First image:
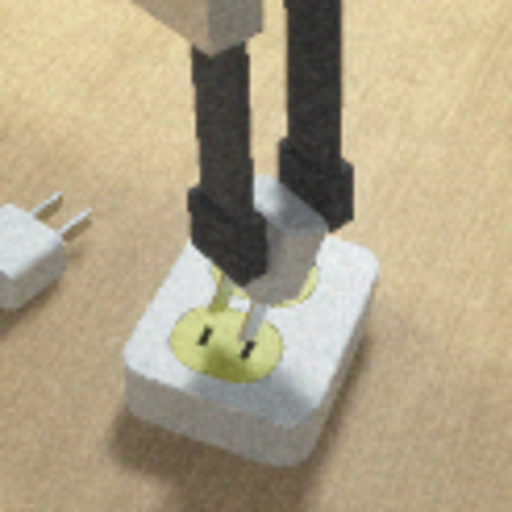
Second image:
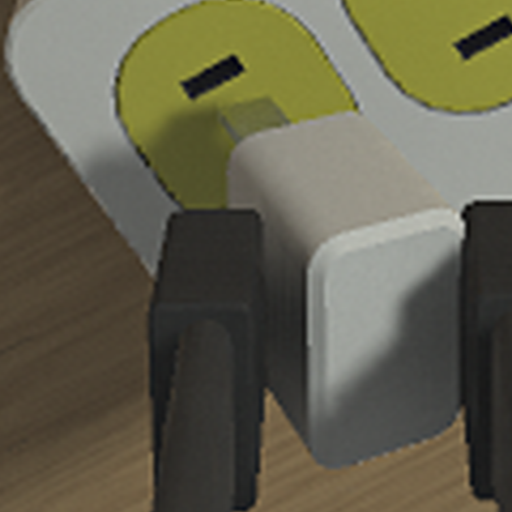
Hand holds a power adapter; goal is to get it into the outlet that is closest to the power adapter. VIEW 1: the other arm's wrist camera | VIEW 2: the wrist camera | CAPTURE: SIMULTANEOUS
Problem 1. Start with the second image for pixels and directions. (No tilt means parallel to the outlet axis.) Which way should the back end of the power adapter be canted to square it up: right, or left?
It should be canted left.

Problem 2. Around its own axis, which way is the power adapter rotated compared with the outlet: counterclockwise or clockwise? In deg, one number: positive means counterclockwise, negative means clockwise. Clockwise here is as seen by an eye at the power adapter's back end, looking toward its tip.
-29
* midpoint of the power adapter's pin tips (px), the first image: (230, 326)
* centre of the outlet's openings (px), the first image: (226, 343)
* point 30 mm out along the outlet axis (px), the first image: (230, 269)
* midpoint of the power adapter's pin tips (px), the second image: (243, 154)
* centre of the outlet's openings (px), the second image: (240, 117)
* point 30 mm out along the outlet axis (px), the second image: (236, 257)
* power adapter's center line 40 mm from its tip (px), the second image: (387, 338)
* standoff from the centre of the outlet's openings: 0.008 m
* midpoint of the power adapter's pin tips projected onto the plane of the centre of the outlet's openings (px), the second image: (244, 123)
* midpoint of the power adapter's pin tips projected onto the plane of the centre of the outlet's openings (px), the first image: (229, 344)
